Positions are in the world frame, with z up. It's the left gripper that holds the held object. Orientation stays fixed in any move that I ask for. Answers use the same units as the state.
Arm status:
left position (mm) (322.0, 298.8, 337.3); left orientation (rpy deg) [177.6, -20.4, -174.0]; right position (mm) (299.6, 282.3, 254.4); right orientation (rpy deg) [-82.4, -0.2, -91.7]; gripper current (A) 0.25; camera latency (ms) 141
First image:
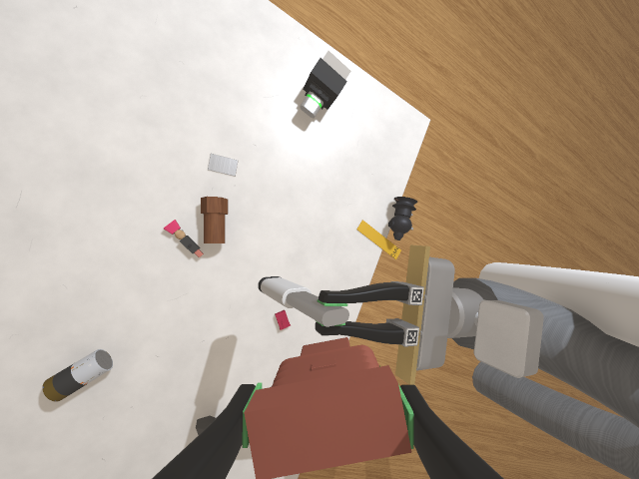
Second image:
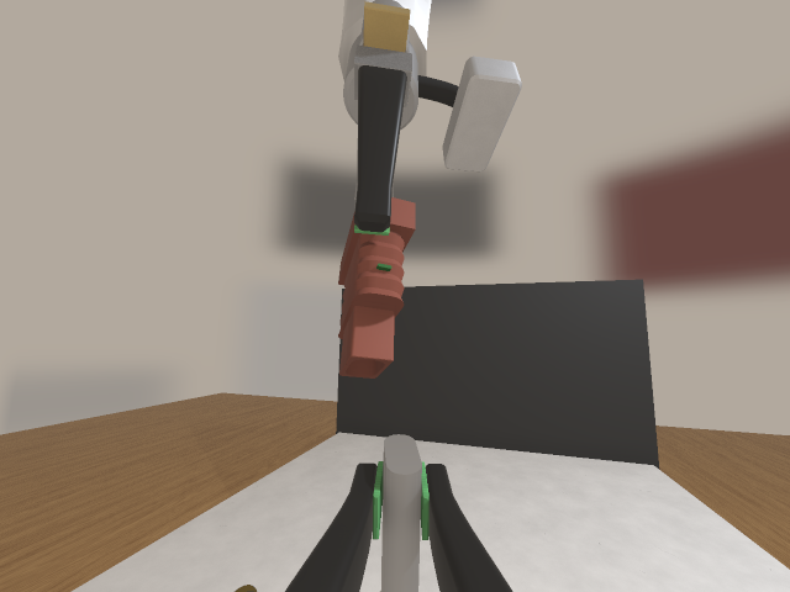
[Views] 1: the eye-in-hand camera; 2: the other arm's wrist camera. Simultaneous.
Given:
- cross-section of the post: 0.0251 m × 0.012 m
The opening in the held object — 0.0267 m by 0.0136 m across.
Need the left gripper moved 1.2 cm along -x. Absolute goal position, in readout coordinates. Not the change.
(310.0, 298.8, 337.3)
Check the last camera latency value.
141 ms
